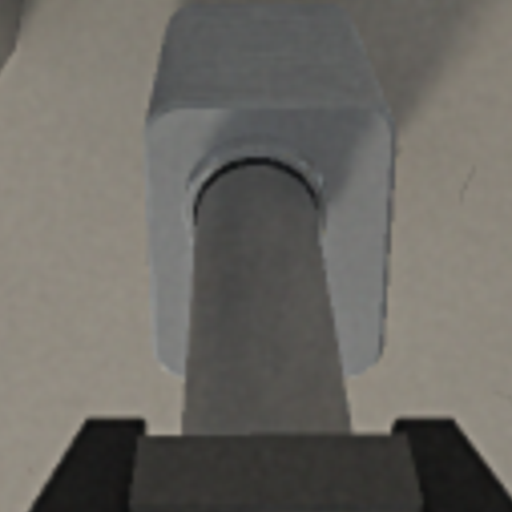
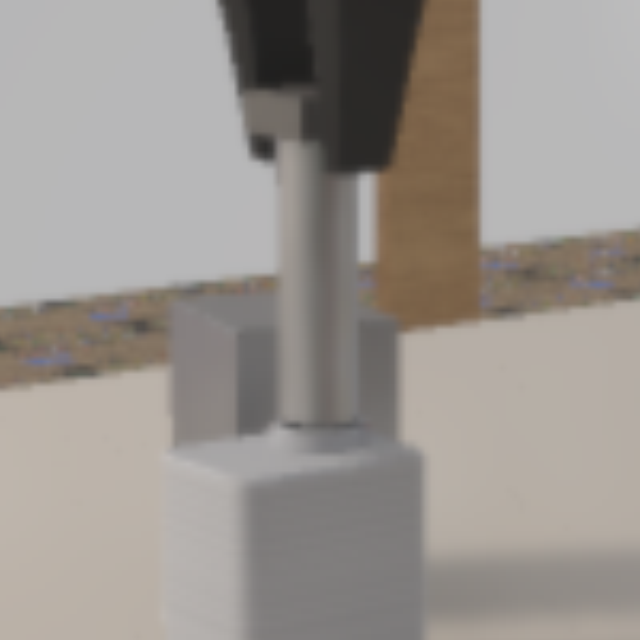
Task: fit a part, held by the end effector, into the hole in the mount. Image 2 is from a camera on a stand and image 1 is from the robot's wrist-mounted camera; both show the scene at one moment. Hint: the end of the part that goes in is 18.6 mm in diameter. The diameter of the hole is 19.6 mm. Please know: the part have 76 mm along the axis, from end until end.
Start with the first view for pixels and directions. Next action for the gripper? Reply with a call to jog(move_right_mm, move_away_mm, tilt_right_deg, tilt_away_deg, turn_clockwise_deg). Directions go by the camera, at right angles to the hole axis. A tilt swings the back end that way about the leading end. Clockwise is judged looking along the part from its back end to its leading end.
jog(0.0, -0.2, 0, 0, 0)
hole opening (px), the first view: [256, 214]
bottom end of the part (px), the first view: [256, 220]
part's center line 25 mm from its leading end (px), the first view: [260, 306]
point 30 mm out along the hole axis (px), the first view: [260, 318]
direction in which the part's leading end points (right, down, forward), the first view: [0.00, -0.40, 0.92]
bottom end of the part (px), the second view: [319, 416]
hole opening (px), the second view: [320, 422]
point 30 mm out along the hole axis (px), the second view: [319, 295]
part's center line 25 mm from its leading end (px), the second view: [318, 310]
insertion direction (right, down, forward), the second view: [0.00, 0.98, 0.18]
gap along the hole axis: 1.5 mm
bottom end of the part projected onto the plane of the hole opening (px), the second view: [319, 422]
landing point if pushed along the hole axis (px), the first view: [255, 215]
